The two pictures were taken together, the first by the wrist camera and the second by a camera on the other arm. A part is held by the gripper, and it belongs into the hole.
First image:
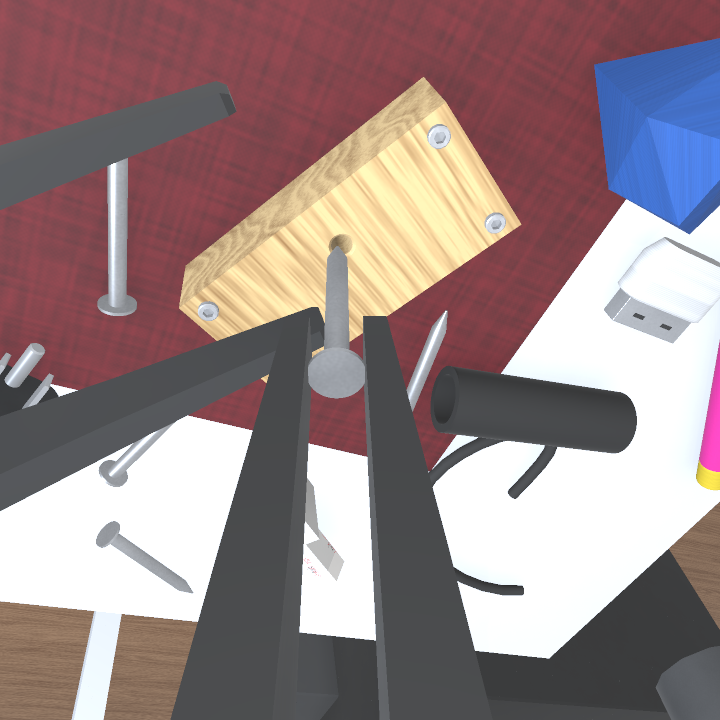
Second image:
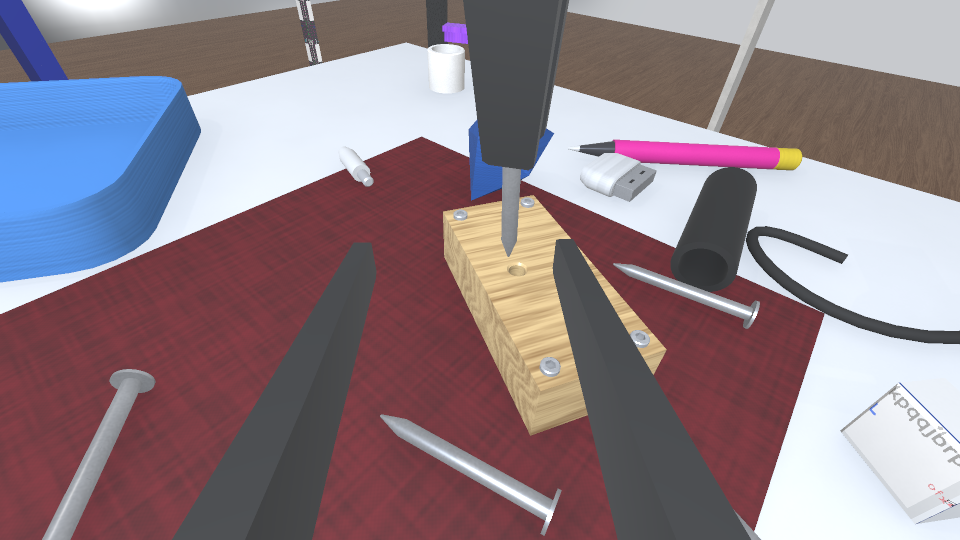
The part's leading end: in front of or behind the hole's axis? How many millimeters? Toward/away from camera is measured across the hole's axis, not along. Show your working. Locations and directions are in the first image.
The first image: leading end at (337, 247), hole at (342, 246)
The second image: leading end at (508, 256), hole at (517, 269)
Let g be the gap along the axis, d the offset away from the first image's camera, and s the offset to the right in the first image
s ≈ -1.3 mm
In the first image it looks -0.1 mm out along the axis: 0.47 g + 0.88 d + 0.01 s = -0.1
In the second image it looks 3.9 mm out along the axis: 0.75 g + 0.05 d + 0.66 s = 3.9
Solving: g = 6.6 mm, d = -3.6 mm
Final answer: 3.6 mm in front
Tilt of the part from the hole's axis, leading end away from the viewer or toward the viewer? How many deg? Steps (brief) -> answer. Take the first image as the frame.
If it were straight, the part would be seen about 28° from end-on
It's seen about 26° from end-on
Its tail end leans 28 - 26 = 2° toward the viewer, so its leading end points away from the viewer
Final answer: 2 deg away
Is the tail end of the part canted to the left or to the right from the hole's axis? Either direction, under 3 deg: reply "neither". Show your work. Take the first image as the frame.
Leading end at (337, 247)
50 mm back along its center line: (336, 365)
If it were straight, that would be at (367, 369)
The difference has a component of 28.4 px to the left
At about 5.34 px/mm, that's 28.4 / 5.34 = 5.3 mm
Its tail end leans asin(5.3 / 50) = 6° that way, so its leading end points to the right
Final answer: left
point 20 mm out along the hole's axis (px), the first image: (352, 285)
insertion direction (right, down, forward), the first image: [-0.14, -0.60, 0.79]
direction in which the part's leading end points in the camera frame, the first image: [-0.03, -0.59, 0.81]
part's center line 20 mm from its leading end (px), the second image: (510, 208)
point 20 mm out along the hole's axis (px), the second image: (523, 220)
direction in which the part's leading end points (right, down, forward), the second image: [0.02, 0.67, 0.74]
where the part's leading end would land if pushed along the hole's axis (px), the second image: (506, 270)
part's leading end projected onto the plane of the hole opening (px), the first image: (334, 235)
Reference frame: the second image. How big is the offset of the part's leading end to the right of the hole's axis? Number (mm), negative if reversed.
-3.4
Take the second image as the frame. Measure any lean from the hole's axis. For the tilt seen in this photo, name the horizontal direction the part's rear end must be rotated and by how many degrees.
Right, 2°
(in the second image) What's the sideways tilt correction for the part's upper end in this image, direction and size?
Right, 2°
